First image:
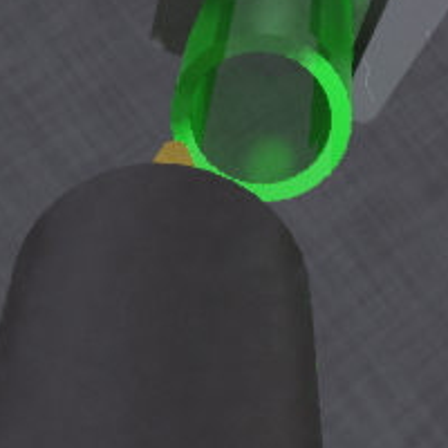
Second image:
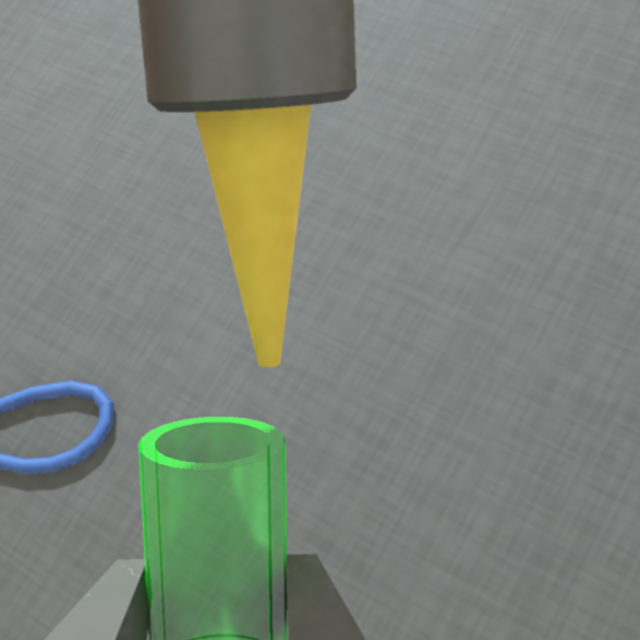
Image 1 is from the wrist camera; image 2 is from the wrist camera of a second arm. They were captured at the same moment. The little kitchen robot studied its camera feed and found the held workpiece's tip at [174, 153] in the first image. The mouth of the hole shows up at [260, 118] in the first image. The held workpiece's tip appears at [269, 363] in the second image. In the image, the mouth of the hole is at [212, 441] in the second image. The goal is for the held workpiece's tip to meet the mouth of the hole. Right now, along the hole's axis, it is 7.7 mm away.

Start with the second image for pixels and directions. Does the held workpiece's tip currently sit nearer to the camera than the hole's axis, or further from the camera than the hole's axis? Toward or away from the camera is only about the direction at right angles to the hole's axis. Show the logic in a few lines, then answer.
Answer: The second image: tip at [269, 363], hole at [212, 441]
The first image: tip at [174, 153], hole at [260, 118]
Let g be the gap along the axis, d the offset away from the second image's camera, and s the offset to the right in the second image
s ≈ 6.2 mm
In the second image it looks 8.0 mm out along the axis: 0.94 g + 0.35 d - 0.01 s = 8.0
In the first image it looks 3.8 mm out along the axis: 0.37 g + 0.91 d - 0.18 s = 3.8
Solving: g = 7.7 mm, d = 2.3 mm
Answer: further
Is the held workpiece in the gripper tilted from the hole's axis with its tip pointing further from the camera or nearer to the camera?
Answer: further
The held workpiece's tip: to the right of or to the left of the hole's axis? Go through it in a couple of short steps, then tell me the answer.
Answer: Tip at [269, 363], hole at [212, 441]
Gap along the axis ≈ 7.7 mm
Pushed straight in, it lands at [270, 432]
Its miss has a component of 58.2 px to the right
Scale that way ≈ 9.33 px/mm
Offset = 58.2 / 9.33 = 6.2 mm
Answer: right
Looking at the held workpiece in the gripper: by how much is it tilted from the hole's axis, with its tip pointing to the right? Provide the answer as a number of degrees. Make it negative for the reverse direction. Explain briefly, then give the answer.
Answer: Tip at [269, 363]
30 mm back along its center line: [250, 71]
If it were straight, that would be at [264, 71]
The difference has a component of 14.7 px to the left
At about 10.19 px/mm, that's 14.7 / 10.19 = 1.4 mm
Its rear end leans asin(1.4 / 30) = 3° that way, so its tip points to the right
Answer: 3
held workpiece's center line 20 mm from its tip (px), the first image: [165, 254]
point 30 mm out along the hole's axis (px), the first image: [239, 274]
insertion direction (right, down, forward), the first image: [0.07, -0.34, 0.94]
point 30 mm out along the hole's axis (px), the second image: [203, 153]
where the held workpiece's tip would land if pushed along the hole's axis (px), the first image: [183, 119]
